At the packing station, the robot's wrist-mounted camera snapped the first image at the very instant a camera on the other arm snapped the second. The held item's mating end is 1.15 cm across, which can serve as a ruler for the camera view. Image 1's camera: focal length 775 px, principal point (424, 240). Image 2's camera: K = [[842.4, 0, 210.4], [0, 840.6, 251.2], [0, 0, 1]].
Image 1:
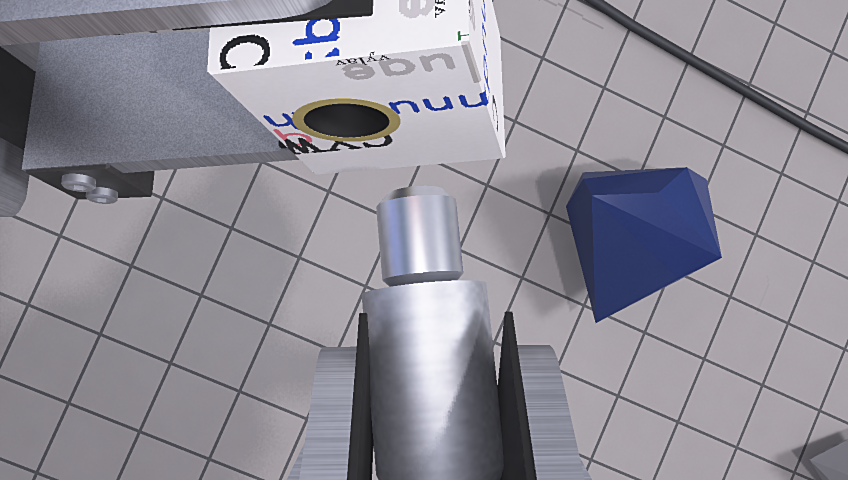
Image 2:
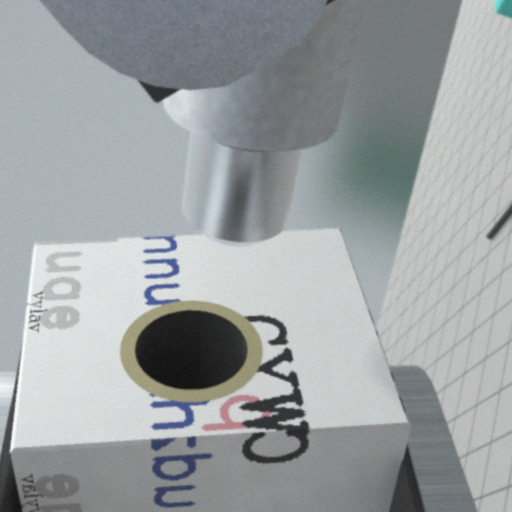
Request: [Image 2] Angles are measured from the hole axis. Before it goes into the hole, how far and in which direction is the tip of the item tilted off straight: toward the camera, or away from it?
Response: 4° toward the camera
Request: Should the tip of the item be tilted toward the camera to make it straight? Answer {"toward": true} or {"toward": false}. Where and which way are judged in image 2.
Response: {"toward": false}
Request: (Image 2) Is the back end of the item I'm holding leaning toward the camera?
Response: No.
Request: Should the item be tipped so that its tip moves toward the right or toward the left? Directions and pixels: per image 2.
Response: Its tip should move toward the right.
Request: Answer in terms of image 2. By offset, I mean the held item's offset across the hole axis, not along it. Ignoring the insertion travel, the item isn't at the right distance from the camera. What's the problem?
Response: It's too far from the camera.
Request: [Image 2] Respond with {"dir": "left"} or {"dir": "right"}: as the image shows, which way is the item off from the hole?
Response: {"dir": "right"}
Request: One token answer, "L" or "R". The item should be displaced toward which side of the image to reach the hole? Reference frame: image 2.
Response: L
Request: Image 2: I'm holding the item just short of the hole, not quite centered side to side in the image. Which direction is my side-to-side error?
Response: Rightward.
